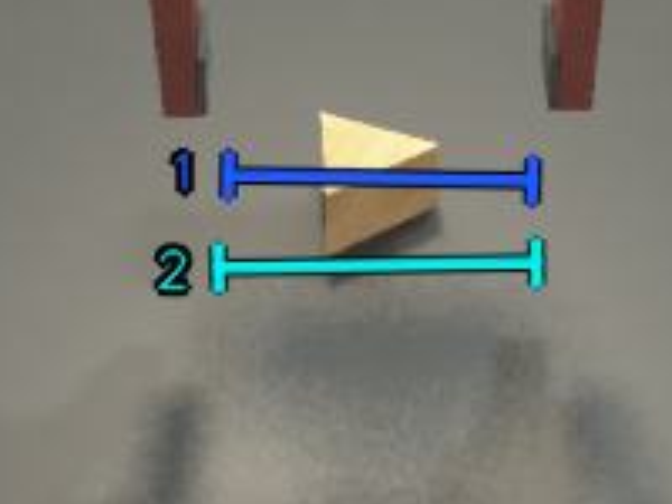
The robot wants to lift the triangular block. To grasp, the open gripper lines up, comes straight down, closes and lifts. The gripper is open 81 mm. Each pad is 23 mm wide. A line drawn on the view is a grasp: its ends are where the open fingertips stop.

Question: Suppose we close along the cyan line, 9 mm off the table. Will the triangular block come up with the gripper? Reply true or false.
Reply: false
